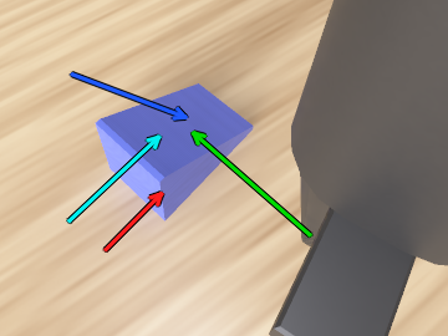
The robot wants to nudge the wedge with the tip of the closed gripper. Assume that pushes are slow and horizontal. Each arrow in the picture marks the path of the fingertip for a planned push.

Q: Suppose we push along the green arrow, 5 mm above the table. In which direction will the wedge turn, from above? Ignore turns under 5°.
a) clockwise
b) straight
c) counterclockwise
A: c
